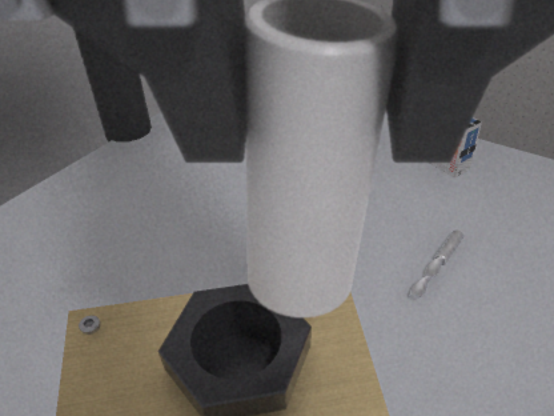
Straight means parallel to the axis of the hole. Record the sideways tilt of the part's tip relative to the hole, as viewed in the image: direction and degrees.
Left, 3°
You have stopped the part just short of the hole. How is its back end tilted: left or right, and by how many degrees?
Right, 3°
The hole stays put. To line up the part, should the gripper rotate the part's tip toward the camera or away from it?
Rotate the tip 5° away from the camera.
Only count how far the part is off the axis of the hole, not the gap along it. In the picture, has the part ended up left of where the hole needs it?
No
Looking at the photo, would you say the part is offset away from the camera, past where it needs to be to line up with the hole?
No
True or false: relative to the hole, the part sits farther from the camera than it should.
False
